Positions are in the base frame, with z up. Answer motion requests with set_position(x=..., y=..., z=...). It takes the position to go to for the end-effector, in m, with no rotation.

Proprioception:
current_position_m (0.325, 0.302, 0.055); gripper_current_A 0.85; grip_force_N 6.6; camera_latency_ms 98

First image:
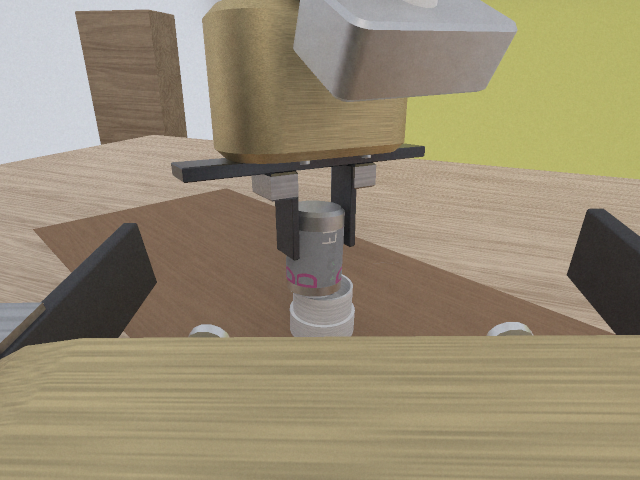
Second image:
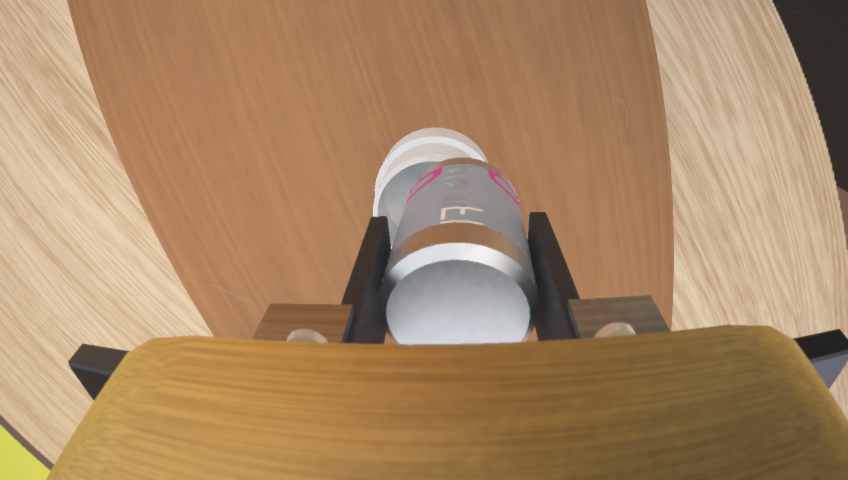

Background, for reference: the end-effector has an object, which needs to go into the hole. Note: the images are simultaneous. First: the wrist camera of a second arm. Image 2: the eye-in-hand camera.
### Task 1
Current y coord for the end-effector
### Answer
0.302 m

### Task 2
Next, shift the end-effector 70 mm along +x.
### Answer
set_position(x=0.395, y=0.302, z=0.055)

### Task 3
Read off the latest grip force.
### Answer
6.6 N
